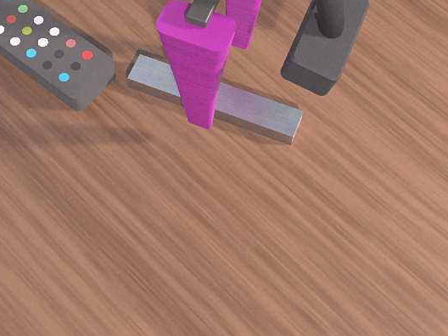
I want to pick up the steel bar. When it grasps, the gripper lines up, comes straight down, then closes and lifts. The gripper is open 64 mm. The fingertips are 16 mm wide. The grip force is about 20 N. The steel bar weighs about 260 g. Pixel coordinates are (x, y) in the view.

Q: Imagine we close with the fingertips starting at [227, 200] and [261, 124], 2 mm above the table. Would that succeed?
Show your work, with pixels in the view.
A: Way in: a finger hits the steel bar at [255, 114].
Answer: No
